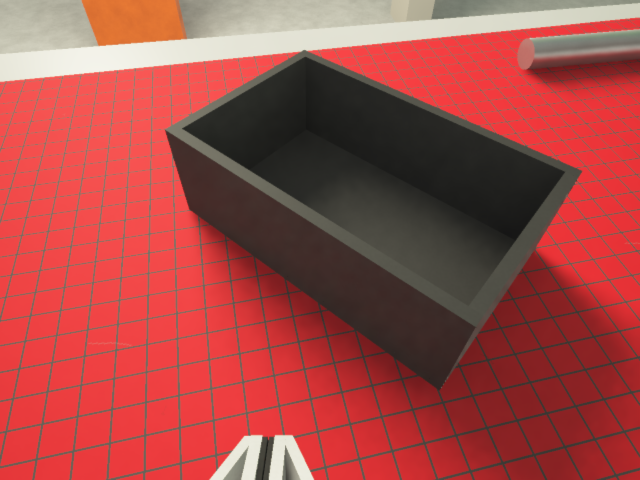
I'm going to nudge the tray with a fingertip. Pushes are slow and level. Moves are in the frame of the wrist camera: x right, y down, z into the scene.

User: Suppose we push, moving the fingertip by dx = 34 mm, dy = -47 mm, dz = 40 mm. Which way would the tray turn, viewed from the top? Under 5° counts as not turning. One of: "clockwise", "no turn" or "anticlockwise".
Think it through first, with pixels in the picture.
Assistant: The push goes from [269, 455] to [390, 246].
In the picture, it goes mostly up.
The center of mass is at [359, 202]. Projected to the push's height, it's at [361, 190].
The push's line passes right of the center of mass.
Pushing up, right of the center of mass, turns it counterclockwise.
Answer: anticlockwise
